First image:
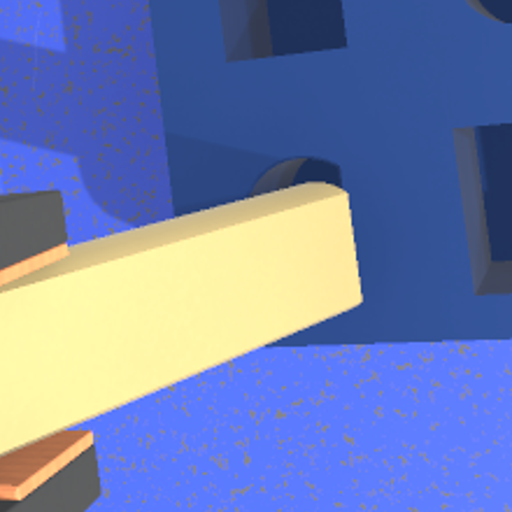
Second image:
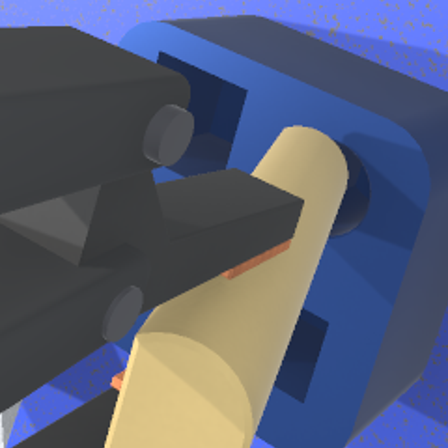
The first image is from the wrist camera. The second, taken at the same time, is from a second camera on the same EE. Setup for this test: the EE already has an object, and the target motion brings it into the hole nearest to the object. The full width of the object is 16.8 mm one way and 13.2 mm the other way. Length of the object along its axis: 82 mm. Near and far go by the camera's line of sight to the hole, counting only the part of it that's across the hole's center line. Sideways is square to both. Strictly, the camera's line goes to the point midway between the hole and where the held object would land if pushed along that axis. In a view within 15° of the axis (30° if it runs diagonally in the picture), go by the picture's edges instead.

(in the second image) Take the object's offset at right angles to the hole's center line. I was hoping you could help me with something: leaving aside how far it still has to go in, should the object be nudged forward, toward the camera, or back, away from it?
forward
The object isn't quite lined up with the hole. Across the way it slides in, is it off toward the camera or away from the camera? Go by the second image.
away
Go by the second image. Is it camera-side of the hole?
No.
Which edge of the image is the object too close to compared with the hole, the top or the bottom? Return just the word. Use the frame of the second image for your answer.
top
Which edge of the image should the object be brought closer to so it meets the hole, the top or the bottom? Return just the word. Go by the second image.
bottom
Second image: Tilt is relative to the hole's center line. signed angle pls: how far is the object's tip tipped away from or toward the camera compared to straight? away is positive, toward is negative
+16.7°
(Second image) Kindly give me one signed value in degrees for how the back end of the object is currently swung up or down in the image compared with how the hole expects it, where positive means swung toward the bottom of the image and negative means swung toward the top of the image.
+12.6°
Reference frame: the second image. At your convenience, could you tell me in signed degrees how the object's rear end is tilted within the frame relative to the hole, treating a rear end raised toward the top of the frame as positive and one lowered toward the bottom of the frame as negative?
-12.6°
